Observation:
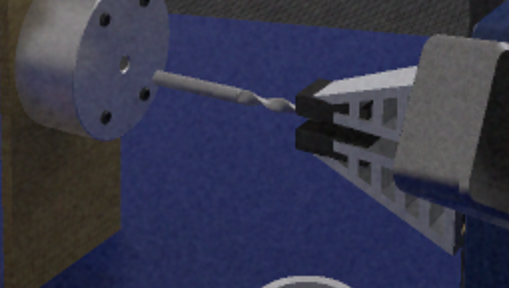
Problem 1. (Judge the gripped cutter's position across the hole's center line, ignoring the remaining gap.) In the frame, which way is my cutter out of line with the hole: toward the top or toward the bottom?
bottom
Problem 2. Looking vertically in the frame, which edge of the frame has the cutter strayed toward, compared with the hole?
The bottom edge
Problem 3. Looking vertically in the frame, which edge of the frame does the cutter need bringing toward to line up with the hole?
The top edge
